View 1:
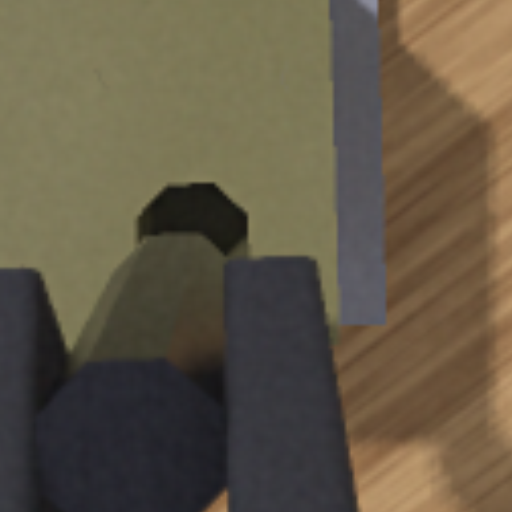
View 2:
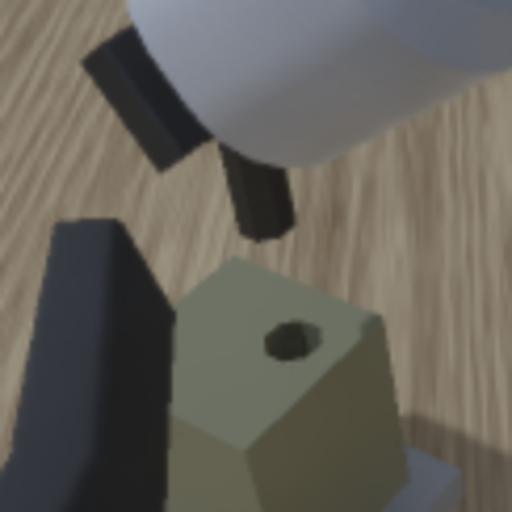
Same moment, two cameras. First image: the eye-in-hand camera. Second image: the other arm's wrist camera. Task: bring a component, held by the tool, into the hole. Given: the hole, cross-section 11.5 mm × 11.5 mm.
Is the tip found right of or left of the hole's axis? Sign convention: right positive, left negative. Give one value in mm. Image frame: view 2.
0

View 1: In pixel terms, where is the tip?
[176, 296]

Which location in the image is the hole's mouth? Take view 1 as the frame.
[192, 239]

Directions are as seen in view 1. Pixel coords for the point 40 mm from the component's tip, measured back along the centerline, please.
[140, 423]

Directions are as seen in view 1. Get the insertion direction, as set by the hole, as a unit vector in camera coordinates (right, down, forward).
[0.02, -0.28, 0.96]

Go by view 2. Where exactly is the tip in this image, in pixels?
[267, 223]

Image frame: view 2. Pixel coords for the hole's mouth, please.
[292, 340]

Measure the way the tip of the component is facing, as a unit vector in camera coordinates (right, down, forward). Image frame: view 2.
[0.09, 0.72, 0.68]

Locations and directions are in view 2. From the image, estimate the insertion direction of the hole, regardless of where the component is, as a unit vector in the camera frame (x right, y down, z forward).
[0.10, 0.72, 0.68]

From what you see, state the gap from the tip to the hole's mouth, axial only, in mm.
29 mm

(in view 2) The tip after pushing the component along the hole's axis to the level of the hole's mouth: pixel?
[294, 341]

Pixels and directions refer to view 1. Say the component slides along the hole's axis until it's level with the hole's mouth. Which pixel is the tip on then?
[192, 243]
